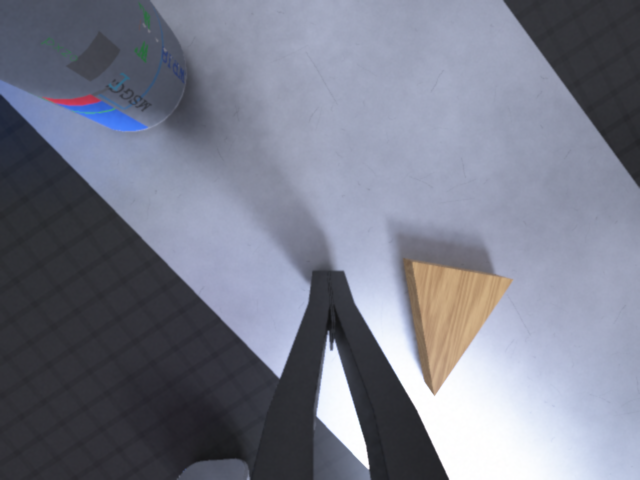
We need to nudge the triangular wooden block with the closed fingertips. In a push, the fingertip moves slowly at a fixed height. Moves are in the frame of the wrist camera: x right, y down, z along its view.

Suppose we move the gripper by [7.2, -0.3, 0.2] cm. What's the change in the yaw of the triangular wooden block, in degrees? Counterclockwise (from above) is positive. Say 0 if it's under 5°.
-37

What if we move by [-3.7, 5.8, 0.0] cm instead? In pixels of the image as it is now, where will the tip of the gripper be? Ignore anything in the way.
[264, 381]
